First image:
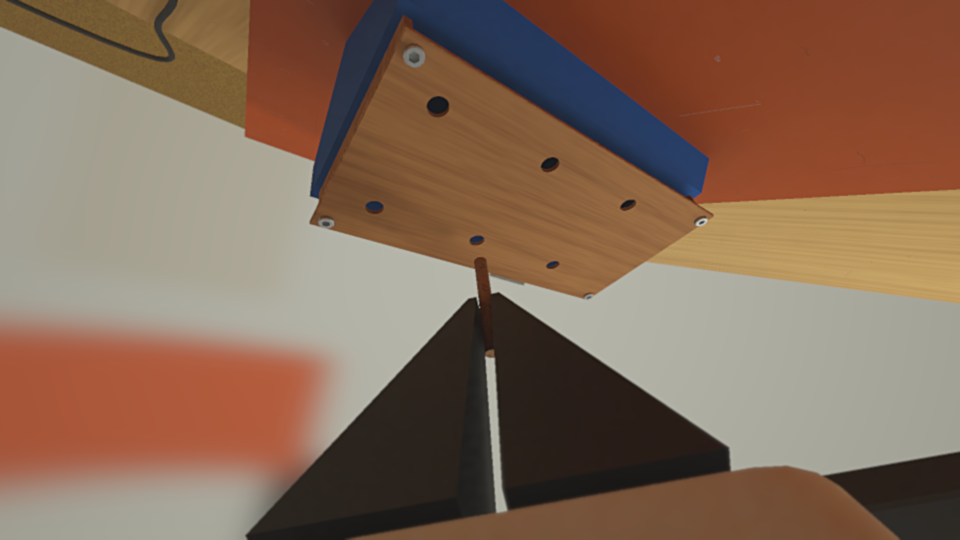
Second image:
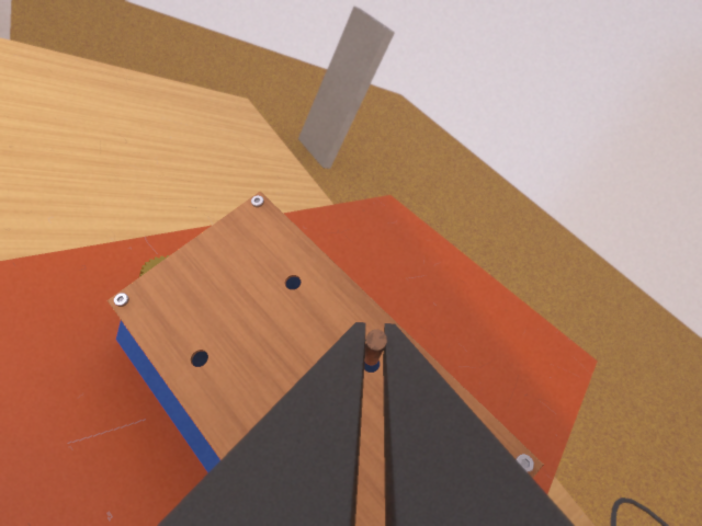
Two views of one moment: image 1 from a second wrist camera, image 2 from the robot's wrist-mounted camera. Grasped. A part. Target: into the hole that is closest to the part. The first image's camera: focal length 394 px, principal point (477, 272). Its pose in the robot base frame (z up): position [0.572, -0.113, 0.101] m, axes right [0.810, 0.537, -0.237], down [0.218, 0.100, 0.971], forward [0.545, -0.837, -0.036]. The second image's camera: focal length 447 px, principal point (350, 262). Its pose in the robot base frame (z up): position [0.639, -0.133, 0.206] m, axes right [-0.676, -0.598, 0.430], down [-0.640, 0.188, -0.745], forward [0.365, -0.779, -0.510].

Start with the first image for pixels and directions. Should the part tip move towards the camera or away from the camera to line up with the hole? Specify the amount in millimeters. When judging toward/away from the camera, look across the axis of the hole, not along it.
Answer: Away, 1 mm
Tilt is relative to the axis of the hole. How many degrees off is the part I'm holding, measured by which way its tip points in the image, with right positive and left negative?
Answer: 2°
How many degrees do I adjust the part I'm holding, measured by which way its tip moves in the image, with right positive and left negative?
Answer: -2°
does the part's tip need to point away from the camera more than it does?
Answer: no
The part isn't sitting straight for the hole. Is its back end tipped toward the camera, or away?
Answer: Toward
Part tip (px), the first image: (480, 261)
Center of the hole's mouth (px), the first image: (476, 240)
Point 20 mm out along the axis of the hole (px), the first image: (483, 273)
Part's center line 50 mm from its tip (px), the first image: (492, 351)
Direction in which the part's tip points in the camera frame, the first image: [-0.09, -0.73, 0.68]
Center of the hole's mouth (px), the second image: (371, 363)
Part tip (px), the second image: (371, 357)
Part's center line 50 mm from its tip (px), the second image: (376, 340)
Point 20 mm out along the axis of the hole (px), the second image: (370, 350)
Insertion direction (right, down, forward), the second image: [0.04, 0.46, 0.89]
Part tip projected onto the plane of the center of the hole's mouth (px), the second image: (371, 366)
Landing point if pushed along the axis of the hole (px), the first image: (476, 239)
